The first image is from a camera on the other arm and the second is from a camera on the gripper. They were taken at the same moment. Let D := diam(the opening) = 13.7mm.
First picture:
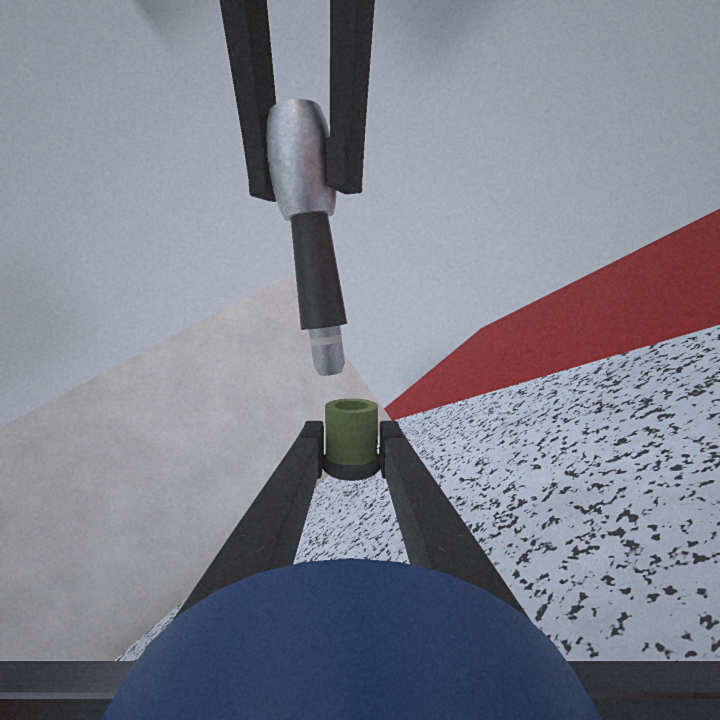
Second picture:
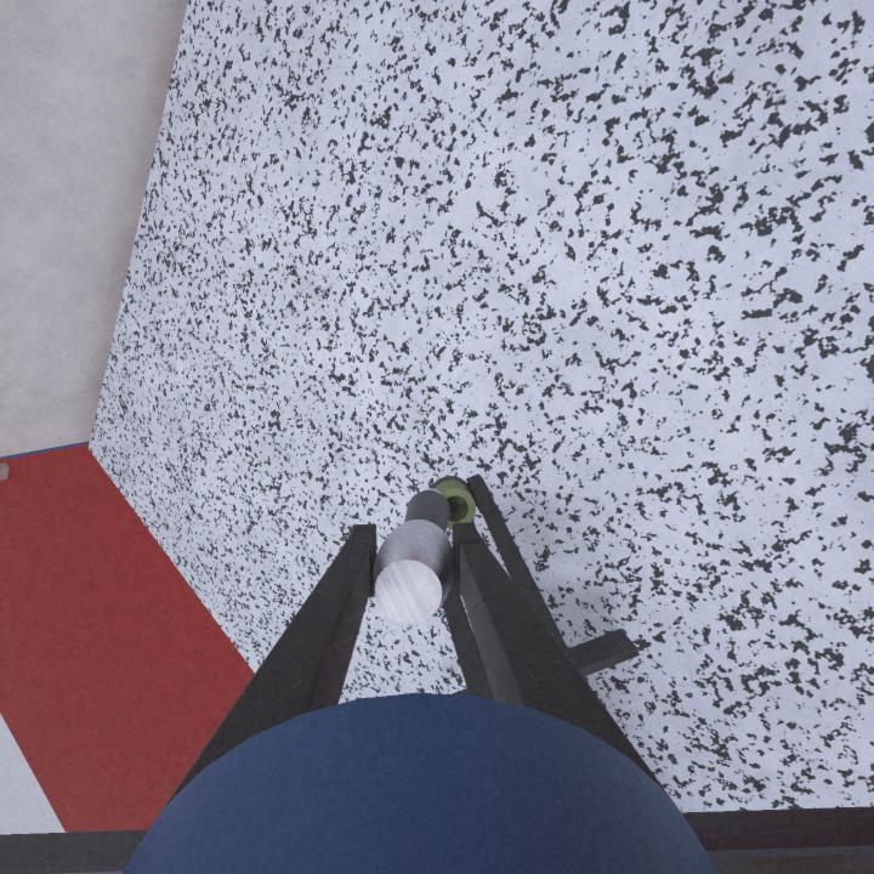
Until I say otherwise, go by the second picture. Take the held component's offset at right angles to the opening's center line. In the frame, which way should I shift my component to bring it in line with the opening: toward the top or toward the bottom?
bottom

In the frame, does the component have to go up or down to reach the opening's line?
It has to go down in the frame.

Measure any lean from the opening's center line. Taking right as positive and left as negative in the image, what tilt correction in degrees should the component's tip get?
-7°

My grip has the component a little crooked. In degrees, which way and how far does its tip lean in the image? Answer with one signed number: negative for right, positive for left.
-7°

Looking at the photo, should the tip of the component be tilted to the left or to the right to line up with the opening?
To the left.

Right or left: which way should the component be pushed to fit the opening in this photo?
It should be pushed to the right.

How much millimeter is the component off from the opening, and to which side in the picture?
12.5 mm to the left
